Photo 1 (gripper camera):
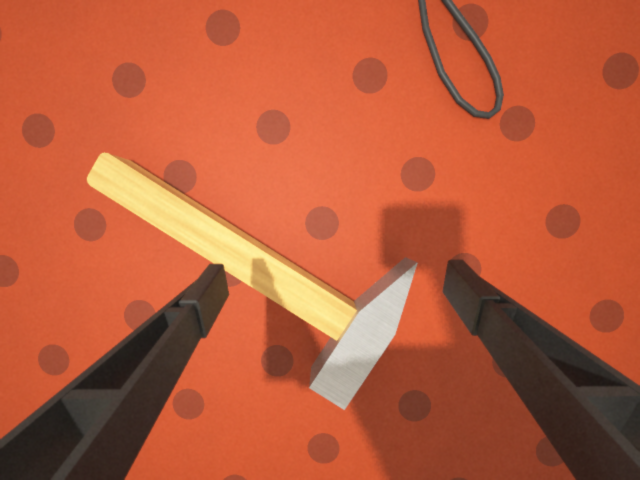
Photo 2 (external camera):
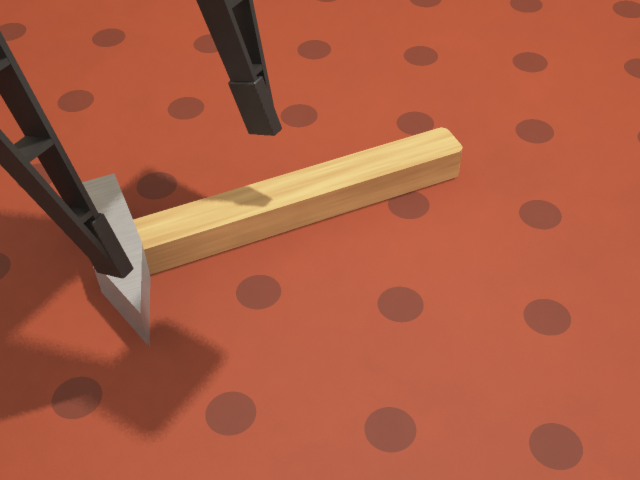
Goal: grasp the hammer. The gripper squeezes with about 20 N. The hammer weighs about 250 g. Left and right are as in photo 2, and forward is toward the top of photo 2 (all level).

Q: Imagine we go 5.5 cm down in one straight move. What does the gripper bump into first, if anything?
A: The hammer
